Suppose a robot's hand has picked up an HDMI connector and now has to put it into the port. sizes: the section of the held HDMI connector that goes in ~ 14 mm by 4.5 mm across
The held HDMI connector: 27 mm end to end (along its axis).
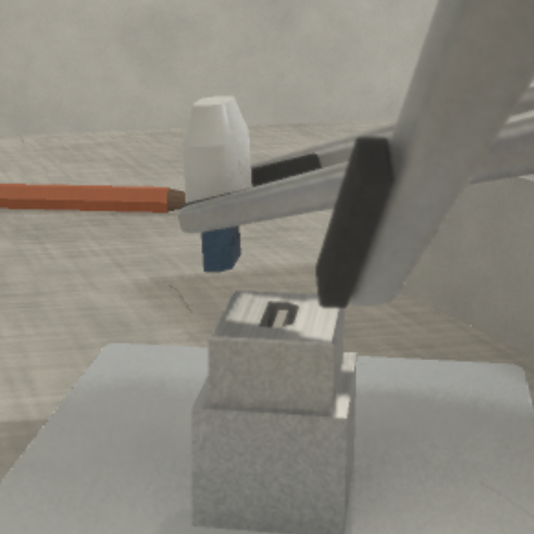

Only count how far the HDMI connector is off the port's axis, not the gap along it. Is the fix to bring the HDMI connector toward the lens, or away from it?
Toward the lens, 24.1 mm.
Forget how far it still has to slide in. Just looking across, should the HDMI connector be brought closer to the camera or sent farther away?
closer
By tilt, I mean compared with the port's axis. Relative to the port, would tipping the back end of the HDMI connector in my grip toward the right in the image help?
Yes
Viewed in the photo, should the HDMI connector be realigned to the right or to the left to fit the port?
Right
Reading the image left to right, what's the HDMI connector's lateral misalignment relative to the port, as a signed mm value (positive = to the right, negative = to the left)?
-8.8 mm
